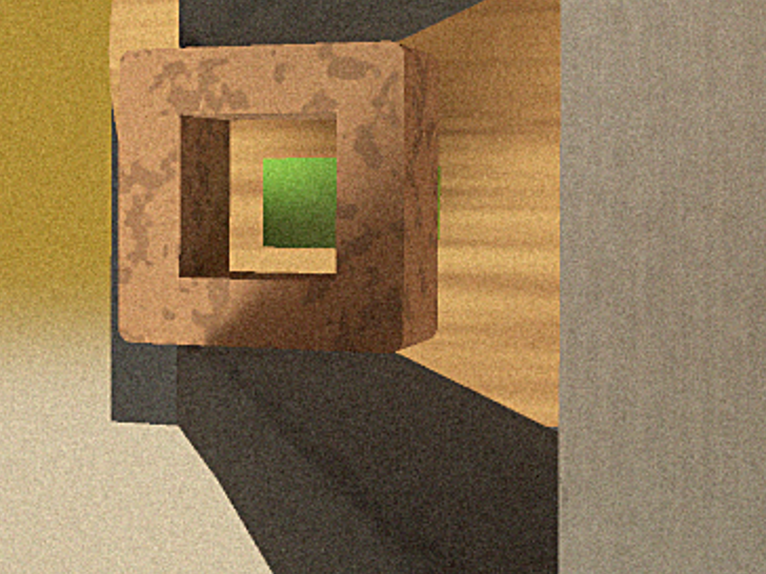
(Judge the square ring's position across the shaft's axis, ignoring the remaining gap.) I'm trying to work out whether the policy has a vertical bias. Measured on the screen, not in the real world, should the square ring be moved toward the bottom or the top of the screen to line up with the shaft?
Bottom
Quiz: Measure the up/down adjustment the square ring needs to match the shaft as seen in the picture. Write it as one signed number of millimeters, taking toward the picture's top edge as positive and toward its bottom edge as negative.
-0.7 mm
